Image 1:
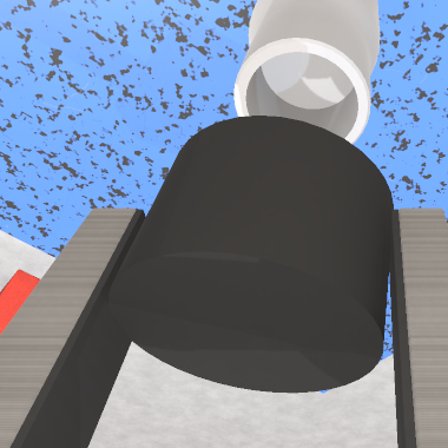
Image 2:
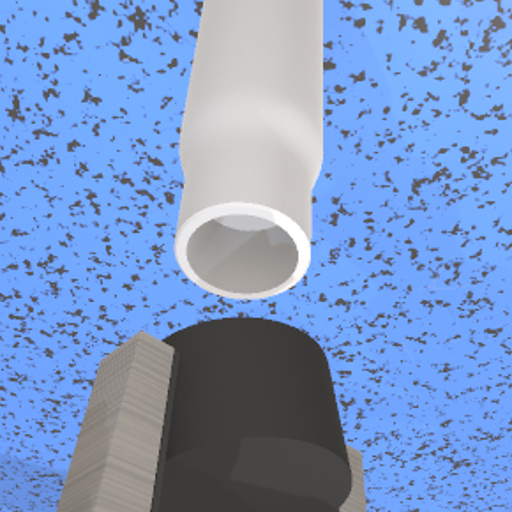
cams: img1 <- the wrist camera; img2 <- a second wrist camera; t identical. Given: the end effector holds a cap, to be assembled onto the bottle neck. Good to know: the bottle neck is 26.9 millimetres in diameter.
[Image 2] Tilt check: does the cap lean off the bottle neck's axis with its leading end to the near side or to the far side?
far side
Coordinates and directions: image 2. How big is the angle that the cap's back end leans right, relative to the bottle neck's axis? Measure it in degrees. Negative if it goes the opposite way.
8.7
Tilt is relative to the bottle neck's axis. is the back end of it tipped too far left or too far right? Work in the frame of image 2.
right
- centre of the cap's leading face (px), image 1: [284, 203]
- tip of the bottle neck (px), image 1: [302, 105]
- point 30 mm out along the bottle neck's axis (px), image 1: [283, 202]
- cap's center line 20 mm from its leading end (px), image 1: [253, 318]
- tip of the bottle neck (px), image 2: [242, 256]
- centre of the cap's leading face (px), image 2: [232, 380]
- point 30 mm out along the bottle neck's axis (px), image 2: [231, 381]
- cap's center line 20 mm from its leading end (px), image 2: [243, 482]
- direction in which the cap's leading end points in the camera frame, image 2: [-0.11, -0.77, 0.63]
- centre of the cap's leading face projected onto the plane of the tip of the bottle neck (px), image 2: [243, 255]
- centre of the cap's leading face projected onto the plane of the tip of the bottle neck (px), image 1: [302, 107]
